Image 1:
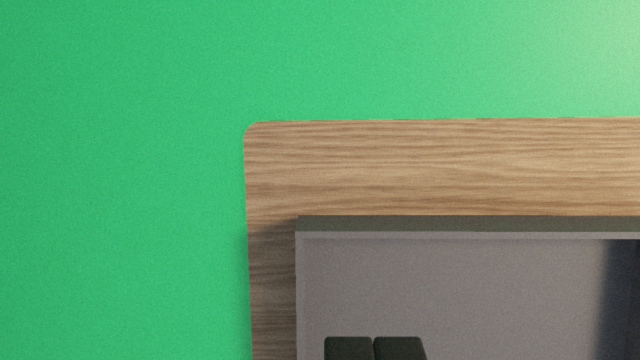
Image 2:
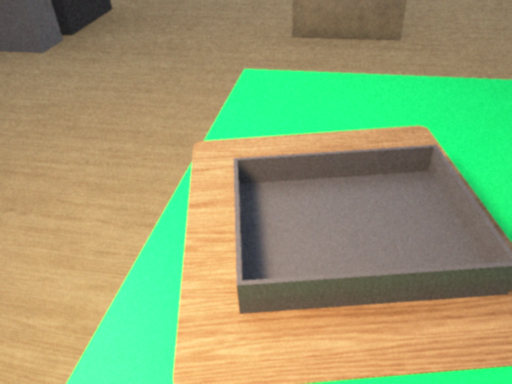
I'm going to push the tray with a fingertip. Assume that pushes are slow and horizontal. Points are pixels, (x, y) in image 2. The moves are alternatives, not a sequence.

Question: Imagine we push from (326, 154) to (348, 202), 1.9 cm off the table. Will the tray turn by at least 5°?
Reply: No.

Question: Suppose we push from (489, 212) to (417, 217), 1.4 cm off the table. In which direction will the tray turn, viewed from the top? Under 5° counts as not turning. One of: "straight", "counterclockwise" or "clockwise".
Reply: straight

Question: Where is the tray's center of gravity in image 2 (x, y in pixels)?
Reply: (351, 223)

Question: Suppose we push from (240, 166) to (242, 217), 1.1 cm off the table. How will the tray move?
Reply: It slides, and turns counterclockwise by about 20° (seen from above).

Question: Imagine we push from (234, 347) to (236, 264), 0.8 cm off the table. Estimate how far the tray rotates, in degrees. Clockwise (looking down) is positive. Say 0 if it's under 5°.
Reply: 15

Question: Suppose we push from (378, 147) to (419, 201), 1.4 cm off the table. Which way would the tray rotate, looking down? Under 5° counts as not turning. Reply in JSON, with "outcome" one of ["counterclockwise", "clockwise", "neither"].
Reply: {"outcome": "clockwise"}

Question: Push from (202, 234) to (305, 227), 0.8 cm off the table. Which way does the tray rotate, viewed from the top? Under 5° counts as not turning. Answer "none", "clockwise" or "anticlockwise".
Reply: none

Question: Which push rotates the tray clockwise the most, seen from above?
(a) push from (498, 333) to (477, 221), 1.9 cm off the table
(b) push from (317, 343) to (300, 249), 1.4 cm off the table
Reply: (b)

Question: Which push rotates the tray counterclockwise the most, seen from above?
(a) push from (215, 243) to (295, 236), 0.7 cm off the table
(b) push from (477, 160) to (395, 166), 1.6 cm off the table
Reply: (b)
